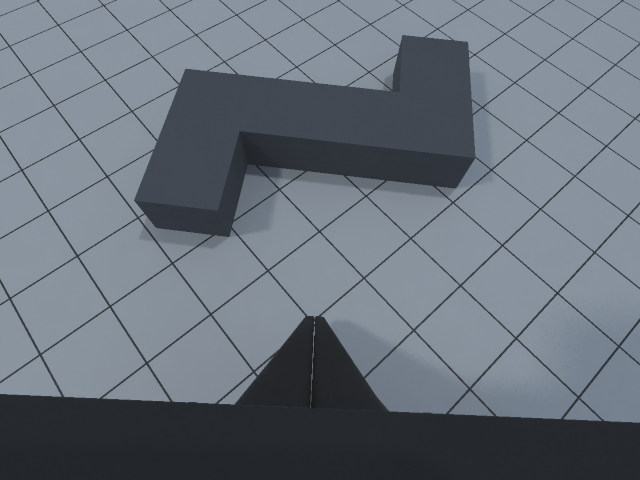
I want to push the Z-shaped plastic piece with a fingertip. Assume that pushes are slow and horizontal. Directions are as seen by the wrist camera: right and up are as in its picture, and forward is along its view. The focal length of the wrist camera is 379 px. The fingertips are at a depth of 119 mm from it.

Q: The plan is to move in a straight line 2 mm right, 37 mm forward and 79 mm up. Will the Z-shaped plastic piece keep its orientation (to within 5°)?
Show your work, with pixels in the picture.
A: The push goes from (314, 320) to (320, 109).
In the picture, it goes mostly up.
The center of mass is at (321, 129).
The push's line passes through the center of mass.
Pushing up, through the center of mass, slides it with almost no turn.
Answer: Yes

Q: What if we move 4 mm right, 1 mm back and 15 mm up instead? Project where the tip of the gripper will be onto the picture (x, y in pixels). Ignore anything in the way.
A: (326, 274)

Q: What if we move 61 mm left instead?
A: (118, 321)

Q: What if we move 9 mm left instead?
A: (285, 320)
